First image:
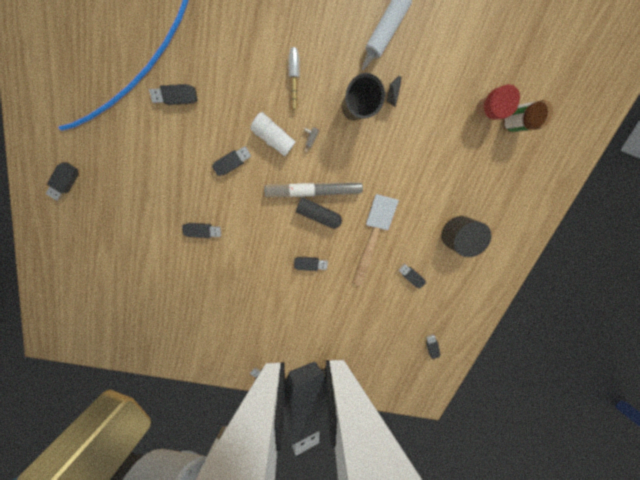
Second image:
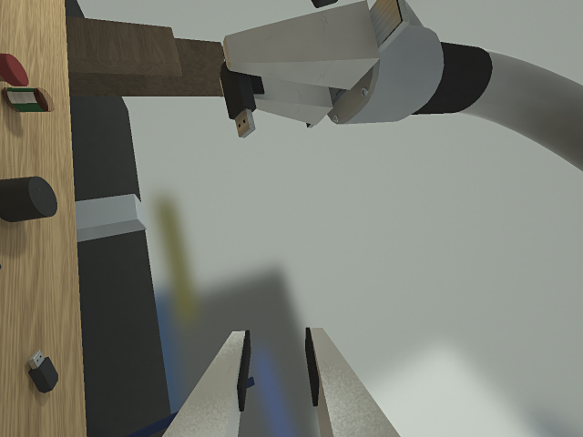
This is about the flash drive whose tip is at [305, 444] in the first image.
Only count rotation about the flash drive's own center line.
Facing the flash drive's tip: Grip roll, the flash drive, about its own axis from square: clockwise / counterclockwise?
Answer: Clockwise
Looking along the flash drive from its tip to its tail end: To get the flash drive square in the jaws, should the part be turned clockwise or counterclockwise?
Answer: Counterclockwise
